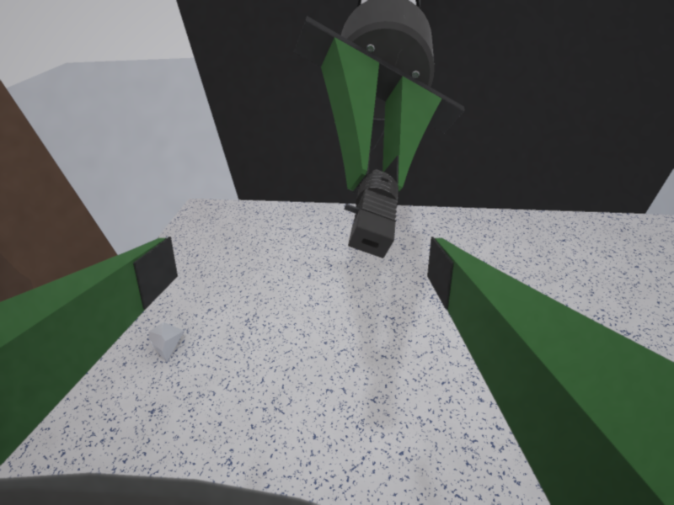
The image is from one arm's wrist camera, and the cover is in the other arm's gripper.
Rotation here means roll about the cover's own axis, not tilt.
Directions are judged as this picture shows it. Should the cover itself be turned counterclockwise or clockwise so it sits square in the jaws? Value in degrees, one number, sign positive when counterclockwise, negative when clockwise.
-9
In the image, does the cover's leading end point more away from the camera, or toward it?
Toward
